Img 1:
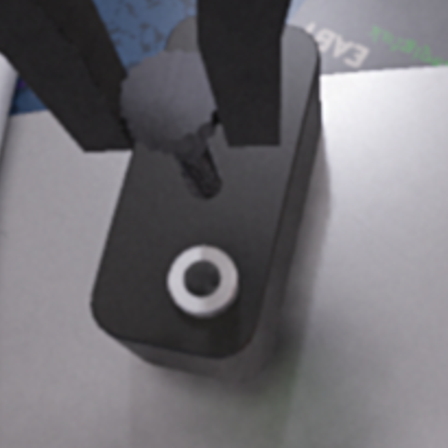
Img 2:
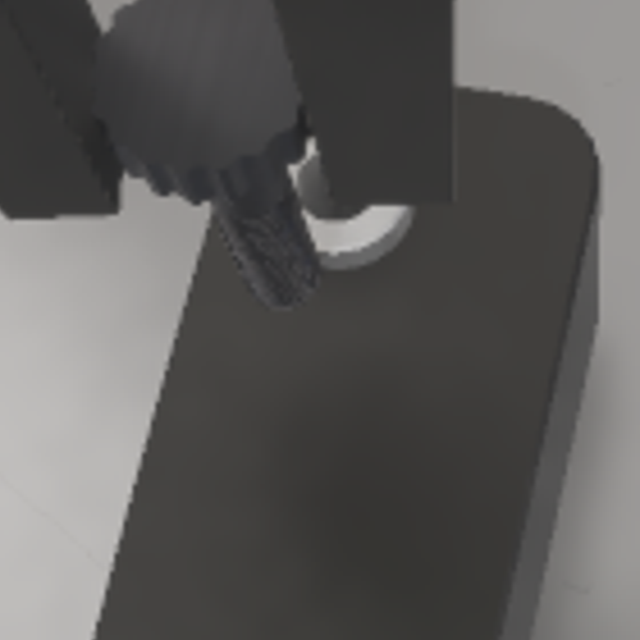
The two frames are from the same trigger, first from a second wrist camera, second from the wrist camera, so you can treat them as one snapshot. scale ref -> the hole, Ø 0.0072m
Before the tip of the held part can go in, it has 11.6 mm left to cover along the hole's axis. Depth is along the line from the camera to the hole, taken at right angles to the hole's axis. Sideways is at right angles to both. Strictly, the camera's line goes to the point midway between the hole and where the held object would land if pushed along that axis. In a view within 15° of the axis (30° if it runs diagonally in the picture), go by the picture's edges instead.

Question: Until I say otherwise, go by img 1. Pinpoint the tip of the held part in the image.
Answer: (205, 184)
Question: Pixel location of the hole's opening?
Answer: (201, 278)
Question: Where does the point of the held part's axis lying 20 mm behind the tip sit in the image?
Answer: (185, 134)
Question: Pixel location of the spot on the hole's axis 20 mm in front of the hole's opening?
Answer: (181, 245)
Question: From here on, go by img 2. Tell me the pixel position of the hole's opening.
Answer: (337, 183)
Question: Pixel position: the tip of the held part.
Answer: (284, 275)
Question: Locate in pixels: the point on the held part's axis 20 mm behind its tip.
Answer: (237, 158)
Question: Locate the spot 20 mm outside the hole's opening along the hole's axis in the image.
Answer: (303, 65)
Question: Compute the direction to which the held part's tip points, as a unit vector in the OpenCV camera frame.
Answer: [0.01, 0.28, 0.96]
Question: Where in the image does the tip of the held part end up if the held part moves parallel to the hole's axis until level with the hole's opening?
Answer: (305, 332)
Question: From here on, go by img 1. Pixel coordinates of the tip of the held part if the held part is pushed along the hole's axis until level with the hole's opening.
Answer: (215, 208)
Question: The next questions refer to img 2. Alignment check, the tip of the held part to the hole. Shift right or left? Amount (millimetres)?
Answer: 6.3 mm right
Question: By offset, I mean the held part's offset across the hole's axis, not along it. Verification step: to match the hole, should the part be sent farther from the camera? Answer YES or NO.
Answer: YES
